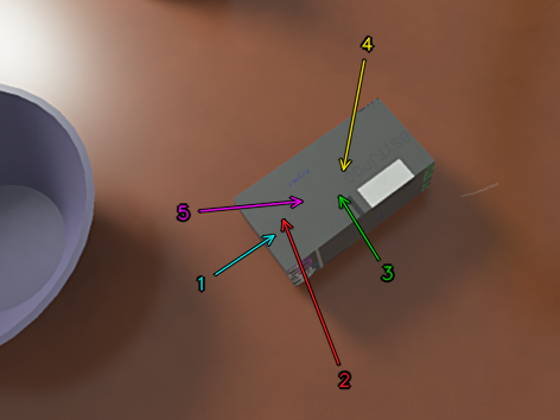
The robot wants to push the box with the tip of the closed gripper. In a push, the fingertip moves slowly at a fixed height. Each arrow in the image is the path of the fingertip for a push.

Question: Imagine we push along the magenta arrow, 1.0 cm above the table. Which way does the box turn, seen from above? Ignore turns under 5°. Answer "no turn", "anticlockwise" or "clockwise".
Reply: anticlockwise
